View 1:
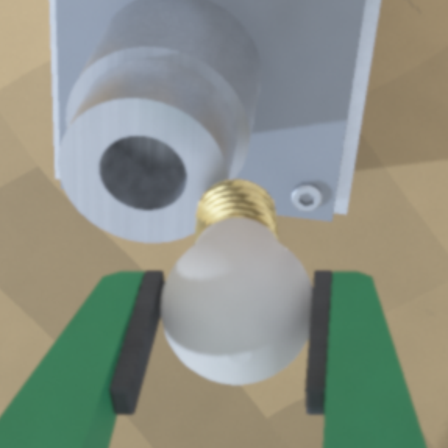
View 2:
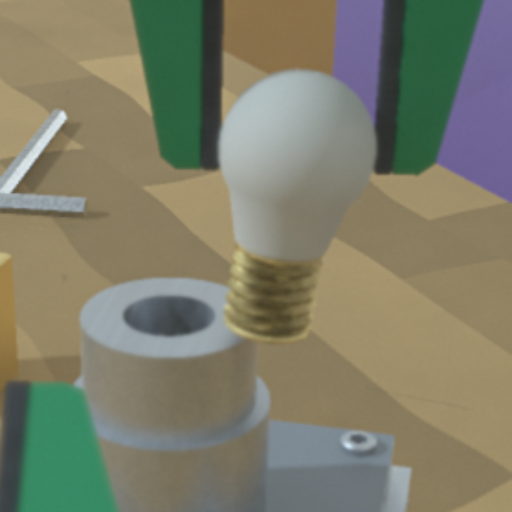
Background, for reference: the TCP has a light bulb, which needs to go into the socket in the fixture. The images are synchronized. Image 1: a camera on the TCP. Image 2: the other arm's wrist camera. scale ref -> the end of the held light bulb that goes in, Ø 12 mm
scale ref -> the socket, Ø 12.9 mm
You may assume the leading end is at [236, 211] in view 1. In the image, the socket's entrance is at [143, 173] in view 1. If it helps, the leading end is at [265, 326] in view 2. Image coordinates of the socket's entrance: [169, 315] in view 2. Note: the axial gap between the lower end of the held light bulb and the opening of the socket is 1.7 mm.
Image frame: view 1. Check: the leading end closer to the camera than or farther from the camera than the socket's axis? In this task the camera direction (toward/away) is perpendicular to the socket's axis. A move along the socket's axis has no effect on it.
Farther

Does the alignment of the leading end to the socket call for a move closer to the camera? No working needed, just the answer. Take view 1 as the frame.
Yes

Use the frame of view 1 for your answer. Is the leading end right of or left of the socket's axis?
Right

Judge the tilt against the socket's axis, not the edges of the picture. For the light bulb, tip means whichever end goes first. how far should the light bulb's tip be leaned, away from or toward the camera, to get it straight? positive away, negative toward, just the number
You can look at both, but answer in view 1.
-5.2°

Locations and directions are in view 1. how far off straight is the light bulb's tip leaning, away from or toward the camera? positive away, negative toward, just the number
+5.2°

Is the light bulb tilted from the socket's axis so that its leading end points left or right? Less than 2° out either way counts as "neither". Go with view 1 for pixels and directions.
Left

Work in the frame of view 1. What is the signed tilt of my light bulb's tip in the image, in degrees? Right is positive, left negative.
-5.9°

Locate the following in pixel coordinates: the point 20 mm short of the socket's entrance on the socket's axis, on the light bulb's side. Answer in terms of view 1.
[115, 252]

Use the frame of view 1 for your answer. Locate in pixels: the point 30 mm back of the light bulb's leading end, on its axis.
[239, 332]

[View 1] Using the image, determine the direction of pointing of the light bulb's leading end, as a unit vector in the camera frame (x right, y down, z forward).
[-0.13, -0.52, 0.85]

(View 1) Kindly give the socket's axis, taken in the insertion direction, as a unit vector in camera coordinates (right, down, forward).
[0.00, -0.57, 0.82]

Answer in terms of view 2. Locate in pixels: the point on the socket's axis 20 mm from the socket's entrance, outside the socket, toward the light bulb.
[168, 179]

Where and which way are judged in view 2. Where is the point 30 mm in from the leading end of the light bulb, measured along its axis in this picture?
[304, 107]

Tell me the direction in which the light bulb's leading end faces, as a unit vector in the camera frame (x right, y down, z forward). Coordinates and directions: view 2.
[-0.11, 0.90, 0.42]

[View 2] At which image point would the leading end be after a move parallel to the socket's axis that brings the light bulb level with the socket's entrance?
[265, 337]

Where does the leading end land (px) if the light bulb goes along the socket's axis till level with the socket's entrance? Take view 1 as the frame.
[237, 205]
